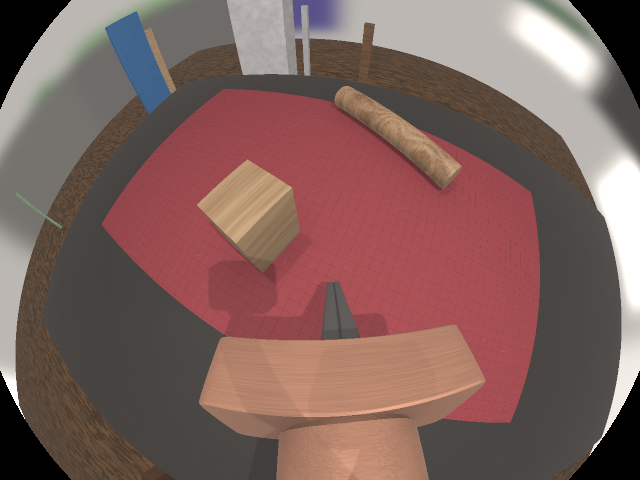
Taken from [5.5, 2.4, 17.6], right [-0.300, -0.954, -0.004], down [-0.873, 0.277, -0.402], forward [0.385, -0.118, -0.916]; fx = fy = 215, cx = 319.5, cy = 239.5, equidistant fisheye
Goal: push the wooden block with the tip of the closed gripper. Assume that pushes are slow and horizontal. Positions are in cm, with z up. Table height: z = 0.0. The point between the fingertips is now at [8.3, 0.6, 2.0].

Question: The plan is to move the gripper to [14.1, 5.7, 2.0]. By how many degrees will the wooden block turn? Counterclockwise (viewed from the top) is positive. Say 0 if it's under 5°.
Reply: -27

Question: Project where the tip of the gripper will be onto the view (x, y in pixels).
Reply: [251, 235]

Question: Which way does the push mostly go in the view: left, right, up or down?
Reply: left

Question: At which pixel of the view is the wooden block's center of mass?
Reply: [254, 219]
